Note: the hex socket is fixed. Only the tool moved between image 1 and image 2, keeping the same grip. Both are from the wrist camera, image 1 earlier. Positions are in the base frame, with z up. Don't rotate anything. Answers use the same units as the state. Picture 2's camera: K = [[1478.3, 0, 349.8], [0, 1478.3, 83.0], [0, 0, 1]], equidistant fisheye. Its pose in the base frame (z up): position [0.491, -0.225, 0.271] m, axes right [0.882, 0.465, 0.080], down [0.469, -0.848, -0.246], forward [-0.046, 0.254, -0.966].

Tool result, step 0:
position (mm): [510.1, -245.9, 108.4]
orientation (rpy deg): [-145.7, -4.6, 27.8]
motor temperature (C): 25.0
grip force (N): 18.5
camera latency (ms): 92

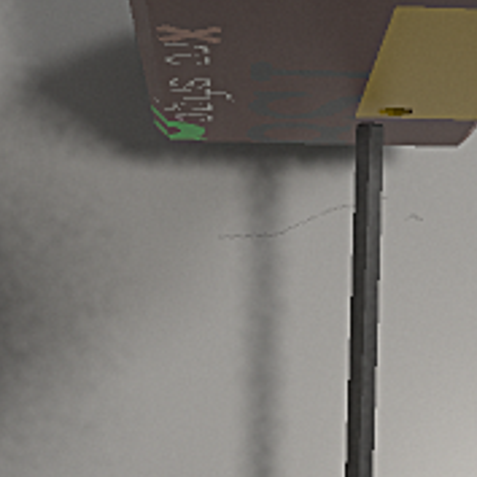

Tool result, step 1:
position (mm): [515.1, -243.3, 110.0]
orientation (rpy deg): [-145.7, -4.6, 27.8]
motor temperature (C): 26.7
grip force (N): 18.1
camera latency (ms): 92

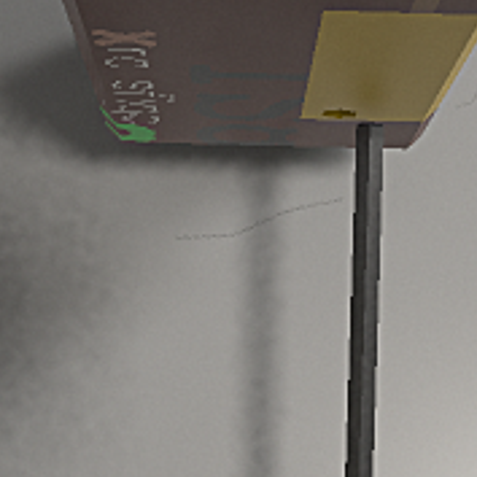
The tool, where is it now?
[515.1, -243.3, 110.0]

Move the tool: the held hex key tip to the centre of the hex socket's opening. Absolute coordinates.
[511.7, -243.7, 109.4]

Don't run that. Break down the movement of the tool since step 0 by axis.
[5.0, 2.6, 1.6]

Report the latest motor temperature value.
26.7 C
